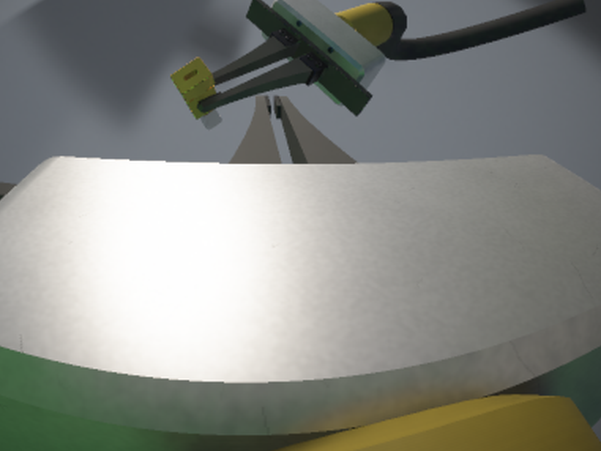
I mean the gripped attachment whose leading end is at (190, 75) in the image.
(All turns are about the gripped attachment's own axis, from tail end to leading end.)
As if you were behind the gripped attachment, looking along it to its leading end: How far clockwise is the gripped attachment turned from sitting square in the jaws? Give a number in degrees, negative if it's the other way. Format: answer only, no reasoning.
-6
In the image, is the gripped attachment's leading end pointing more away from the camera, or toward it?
toward
